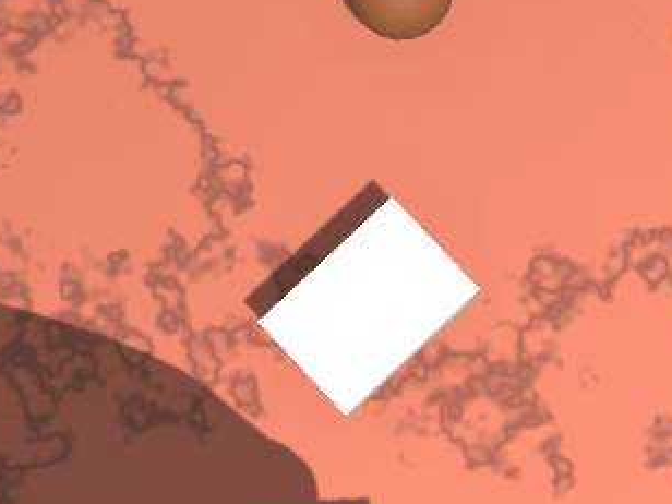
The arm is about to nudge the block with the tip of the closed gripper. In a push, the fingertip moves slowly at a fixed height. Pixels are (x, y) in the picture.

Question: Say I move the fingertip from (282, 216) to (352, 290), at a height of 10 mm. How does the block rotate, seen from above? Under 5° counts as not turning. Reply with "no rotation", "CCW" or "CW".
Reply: no rotation
